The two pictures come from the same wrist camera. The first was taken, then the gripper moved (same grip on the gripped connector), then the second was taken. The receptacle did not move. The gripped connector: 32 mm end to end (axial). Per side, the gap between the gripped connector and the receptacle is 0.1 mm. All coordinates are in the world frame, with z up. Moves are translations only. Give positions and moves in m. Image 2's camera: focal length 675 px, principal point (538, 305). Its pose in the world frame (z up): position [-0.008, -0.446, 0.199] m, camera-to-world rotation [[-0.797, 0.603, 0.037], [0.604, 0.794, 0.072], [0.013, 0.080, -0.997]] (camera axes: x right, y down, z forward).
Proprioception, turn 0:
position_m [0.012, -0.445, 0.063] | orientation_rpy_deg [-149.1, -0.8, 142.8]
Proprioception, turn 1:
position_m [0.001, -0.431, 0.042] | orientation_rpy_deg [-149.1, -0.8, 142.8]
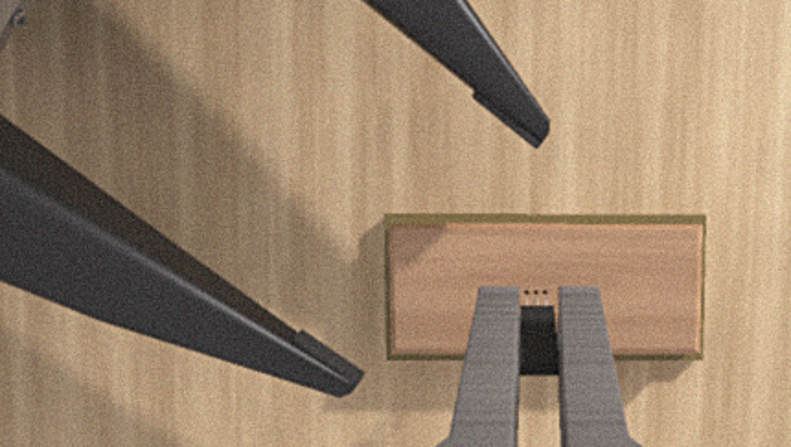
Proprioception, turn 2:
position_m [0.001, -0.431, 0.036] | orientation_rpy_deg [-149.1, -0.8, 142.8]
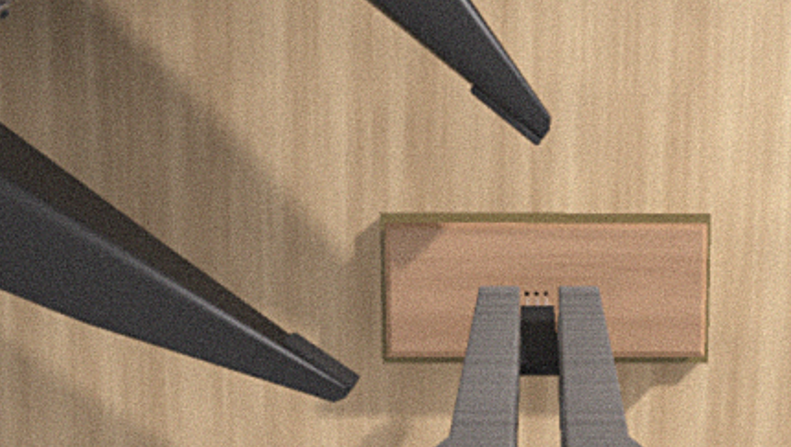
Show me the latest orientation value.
[-149.1, -0.8, 142.8]
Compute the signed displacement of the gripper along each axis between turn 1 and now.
[0.000, 0.000, -0.006]
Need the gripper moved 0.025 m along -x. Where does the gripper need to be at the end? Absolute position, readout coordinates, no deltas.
[-0.024, -0.431, 0.036]
